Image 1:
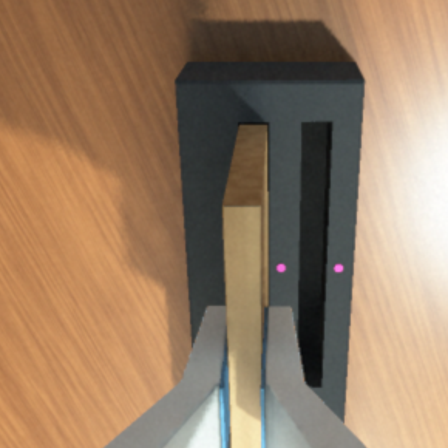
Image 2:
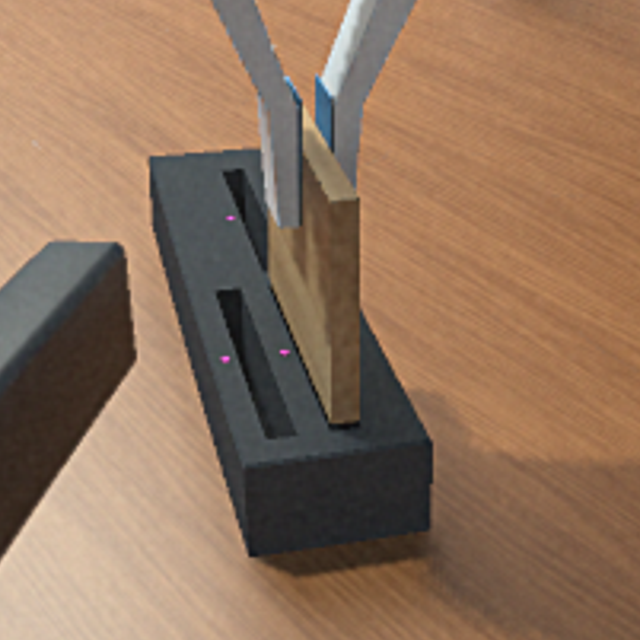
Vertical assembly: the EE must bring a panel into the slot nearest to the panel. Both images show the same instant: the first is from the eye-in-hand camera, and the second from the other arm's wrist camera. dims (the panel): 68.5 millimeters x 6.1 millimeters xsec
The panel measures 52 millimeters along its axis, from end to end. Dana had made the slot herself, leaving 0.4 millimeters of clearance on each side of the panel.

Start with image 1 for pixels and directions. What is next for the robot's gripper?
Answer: It's lined up and straight, so guide it straight in.

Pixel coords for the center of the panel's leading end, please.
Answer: [255, 269]

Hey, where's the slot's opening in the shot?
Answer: [255, 267]

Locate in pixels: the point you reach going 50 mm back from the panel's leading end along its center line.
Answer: [246, 383]

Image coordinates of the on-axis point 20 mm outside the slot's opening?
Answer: [252, 304]

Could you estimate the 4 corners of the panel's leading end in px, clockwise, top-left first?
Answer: [239, 124], [267, 124], [268, 388], [245, 388]

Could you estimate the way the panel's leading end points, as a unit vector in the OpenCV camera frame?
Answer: [0.02, -0.51, 0.86]

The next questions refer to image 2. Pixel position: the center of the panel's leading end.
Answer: [310, 345]

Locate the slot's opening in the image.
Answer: [310, 350]

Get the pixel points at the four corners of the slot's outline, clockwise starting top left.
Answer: [268, 285], [294, 282], [361, 427], [330, 431]

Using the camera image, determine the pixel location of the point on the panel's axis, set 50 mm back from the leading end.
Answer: [309, 144]

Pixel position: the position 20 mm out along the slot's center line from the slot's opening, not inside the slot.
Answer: [309, 273]

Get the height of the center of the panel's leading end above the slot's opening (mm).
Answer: 1.4 mm

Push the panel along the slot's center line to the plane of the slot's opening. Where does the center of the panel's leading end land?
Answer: [310, 350]

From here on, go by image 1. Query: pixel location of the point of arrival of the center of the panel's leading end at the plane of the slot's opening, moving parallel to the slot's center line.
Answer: [255, 267]
